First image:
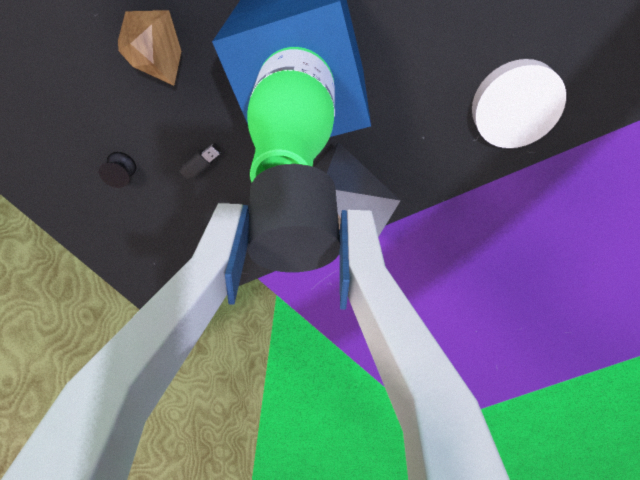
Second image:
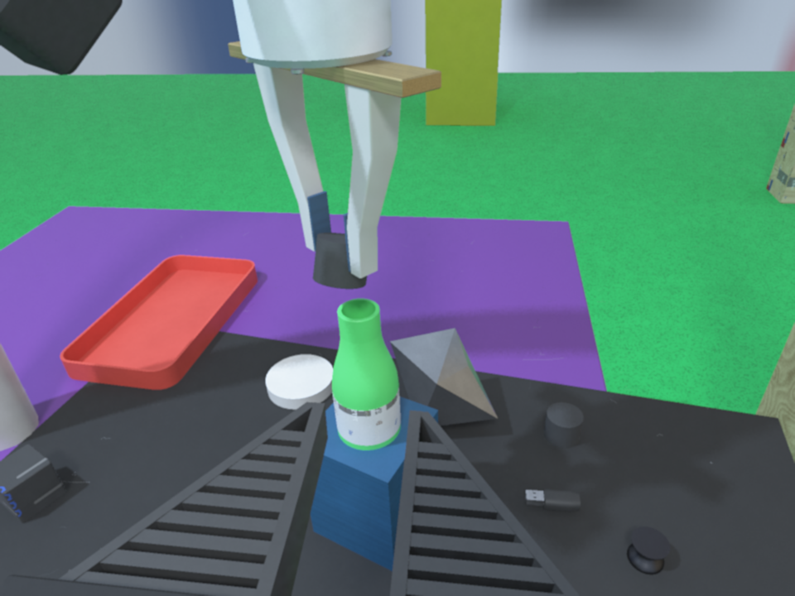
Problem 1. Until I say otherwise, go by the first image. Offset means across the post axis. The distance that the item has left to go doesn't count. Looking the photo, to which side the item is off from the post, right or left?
Right
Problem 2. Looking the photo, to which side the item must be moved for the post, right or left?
Left
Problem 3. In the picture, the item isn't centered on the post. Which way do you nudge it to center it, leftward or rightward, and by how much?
Leftward, 4.7 mm
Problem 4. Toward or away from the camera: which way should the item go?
Away from the camera
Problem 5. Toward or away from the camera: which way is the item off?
Toward the camera
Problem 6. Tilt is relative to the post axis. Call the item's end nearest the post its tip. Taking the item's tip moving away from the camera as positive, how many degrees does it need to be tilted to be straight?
18°
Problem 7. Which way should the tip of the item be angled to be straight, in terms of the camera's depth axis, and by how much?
Away from the camera, 18°
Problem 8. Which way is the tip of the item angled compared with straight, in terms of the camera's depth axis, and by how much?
Toward the camera, 18°
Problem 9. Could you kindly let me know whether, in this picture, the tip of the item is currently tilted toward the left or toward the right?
The tip is tilted toward the left.
